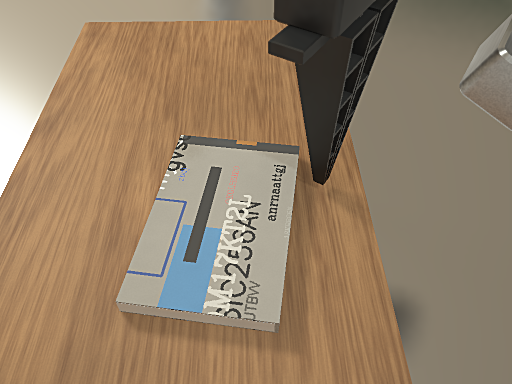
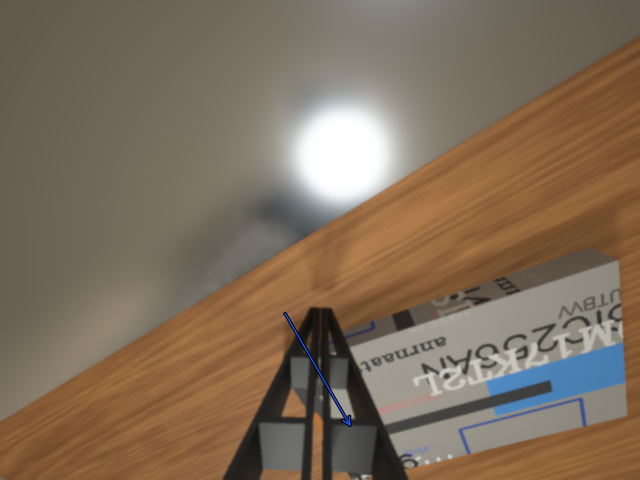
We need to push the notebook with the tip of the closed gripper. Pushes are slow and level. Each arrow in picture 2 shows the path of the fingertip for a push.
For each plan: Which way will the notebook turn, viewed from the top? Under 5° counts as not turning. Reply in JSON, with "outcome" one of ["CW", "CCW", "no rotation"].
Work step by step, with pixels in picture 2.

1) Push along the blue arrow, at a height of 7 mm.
Center of mass: [453, 382]
Path: [285, 313] to [349, 425]
Looking along the push, its line passes 52 mm right of the center of mass.
Pushing on the right turns it counterclockwise.
Answer: {"outcome": "CCW"}
